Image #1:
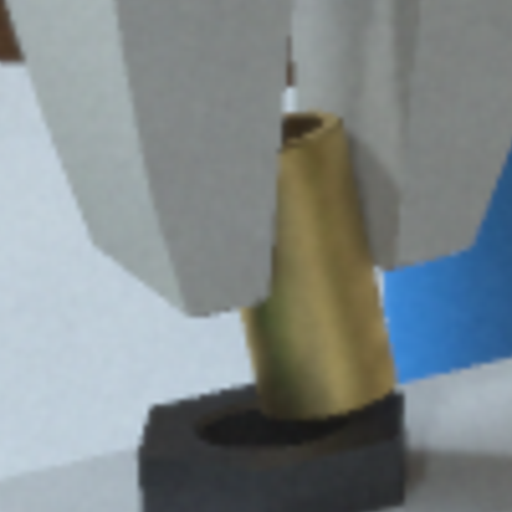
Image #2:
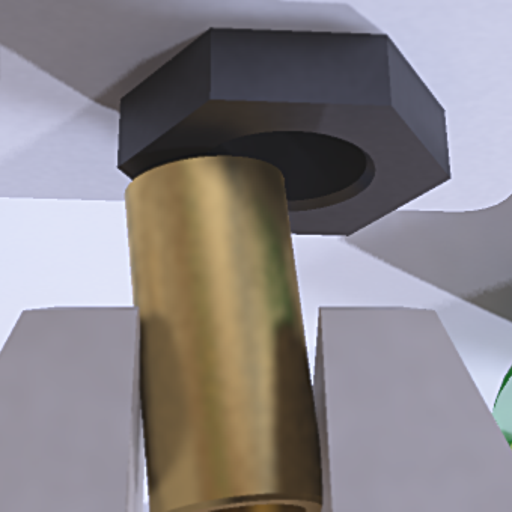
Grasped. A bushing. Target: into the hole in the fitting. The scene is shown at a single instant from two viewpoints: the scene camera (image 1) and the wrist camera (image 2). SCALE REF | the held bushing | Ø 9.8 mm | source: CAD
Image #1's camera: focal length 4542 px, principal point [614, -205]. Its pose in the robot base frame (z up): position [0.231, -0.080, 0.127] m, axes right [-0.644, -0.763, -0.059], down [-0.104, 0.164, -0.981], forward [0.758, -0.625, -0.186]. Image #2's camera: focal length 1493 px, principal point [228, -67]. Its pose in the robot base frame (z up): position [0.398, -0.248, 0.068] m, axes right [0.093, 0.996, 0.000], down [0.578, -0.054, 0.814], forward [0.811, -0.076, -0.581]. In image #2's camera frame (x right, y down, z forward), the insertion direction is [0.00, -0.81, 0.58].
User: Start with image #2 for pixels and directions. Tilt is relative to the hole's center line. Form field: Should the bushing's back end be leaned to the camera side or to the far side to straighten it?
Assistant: The back end should be leaned 4.4° to the camera side.
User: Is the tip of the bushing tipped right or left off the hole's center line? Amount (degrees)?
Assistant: Left, 6.3°
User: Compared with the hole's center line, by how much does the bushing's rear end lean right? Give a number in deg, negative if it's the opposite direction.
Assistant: 6.3
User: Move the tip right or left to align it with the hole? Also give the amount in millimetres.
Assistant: Right, 5.0 mm
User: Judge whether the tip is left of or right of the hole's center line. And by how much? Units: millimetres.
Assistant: Left, 5.0 mm
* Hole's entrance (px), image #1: [272, 422]
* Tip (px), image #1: [329, 393]
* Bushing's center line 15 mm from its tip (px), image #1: [285, 190]
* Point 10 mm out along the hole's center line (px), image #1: [261, 284]
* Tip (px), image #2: [204, 188]
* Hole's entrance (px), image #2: [285, 173]
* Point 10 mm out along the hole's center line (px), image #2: [289, 330]
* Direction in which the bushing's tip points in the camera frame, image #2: [-0.11, -0.85, 0.51]
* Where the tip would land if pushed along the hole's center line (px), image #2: [204, 176]
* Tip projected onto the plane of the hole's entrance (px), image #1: [330, 404]
